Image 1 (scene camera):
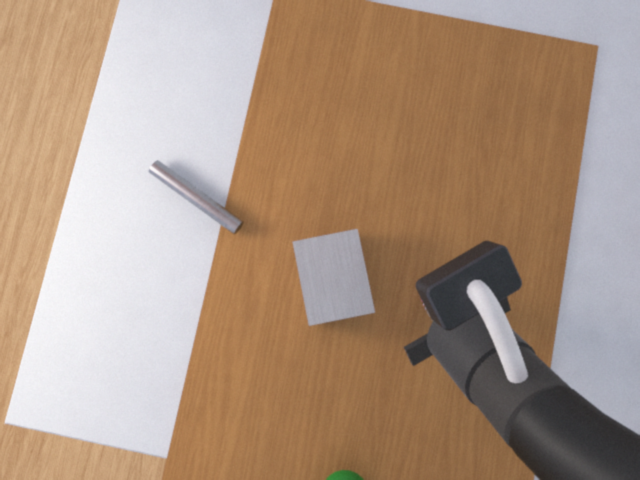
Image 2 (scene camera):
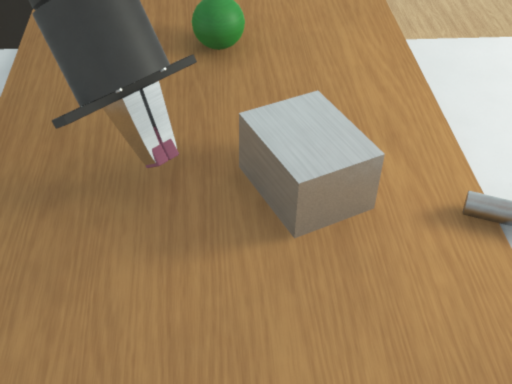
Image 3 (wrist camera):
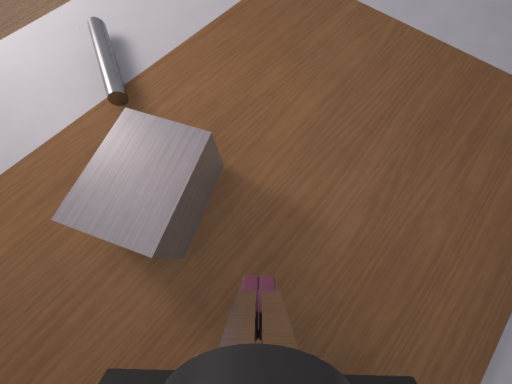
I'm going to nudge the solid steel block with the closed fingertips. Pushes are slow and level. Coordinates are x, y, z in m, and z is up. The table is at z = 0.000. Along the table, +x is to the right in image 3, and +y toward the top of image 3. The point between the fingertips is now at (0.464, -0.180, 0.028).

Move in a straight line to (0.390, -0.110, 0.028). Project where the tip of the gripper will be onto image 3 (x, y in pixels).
(151, 177)

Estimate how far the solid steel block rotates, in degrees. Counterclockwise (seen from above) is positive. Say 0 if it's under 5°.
0
